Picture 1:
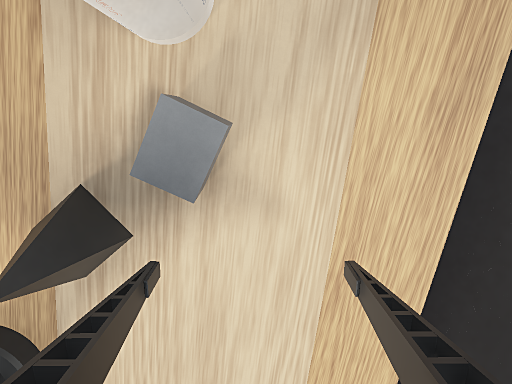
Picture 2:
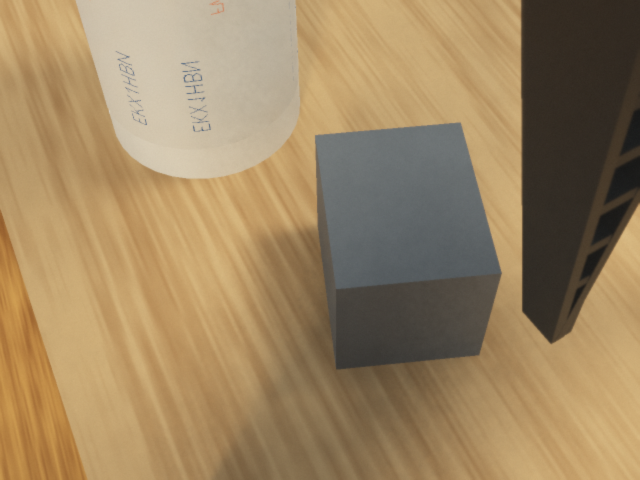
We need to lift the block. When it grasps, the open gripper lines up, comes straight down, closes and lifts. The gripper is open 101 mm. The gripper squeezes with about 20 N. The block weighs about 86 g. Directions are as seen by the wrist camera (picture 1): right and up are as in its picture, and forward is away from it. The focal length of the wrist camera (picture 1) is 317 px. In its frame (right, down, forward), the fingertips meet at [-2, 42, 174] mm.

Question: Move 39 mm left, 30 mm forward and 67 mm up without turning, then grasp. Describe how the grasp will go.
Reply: It's held firmly, and lifts cleanly.

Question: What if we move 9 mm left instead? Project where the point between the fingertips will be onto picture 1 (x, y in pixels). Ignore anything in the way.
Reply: [235, 268]

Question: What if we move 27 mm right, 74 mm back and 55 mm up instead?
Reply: [334, 151]

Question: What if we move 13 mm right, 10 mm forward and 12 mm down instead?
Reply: [274, 285]

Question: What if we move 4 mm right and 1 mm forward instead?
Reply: [259, 267]

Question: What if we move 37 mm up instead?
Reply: [252, 201]

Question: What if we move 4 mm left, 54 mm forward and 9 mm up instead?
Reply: [248, 237]

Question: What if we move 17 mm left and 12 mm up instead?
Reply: [220, 247]
